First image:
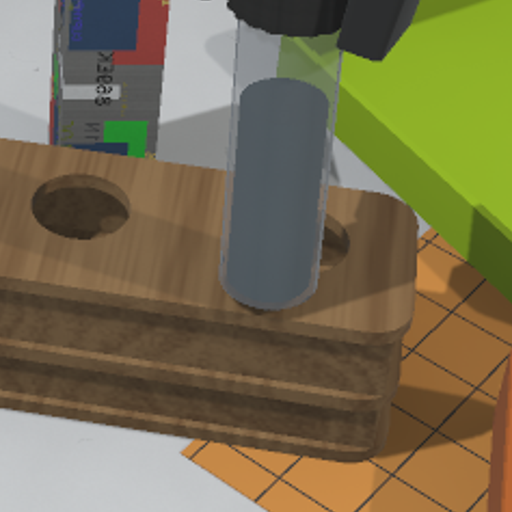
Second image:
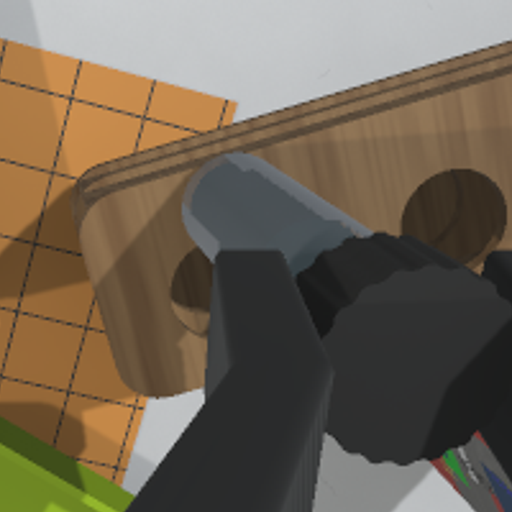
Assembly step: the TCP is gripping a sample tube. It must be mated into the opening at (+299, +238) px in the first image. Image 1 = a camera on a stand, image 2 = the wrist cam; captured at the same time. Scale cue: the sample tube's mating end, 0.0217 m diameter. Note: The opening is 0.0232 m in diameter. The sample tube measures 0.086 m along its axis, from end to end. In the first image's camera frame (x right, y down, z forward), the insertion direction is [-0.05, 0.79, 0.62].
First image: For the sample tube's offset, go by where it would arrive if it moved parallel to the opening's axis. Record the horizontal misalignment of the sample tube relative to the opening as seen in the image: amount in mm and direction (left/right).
5.4 mm left
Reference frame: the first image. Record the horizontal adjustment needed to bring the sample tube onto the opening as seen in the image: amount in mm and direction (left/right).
5.4 mm right
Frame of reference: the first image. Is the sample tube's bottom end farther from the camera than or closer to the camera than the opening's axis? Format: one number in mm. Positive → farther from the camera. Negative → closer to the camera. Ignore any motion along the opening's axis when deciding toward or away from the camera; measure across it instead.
-18.2
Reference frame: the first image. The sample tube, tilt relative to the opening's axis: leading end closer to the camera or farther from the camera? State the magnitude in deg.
Closer, 4°
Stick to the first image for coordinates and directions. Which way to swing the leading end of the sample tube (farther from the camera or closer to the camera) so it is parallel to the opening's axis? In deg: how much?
Farther, 4°
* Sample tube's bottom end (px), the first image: (267, 281)
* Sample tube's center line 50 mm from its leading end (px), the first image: (285, 91)
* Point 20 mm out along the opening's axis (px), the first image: (309, 171)
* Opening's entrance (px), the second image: (223, 290)
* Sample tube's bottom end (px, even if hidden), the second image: (232, 204)
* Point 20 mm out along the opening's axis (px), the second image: (244, 317)
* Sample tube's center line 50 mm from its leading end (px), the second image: (316, 279)
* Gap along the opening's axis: 1.9 mm
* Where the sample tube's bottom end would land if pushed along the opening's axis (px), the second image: (230, 202)
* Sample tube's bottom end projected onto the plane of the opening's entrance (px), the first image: (266, 287)
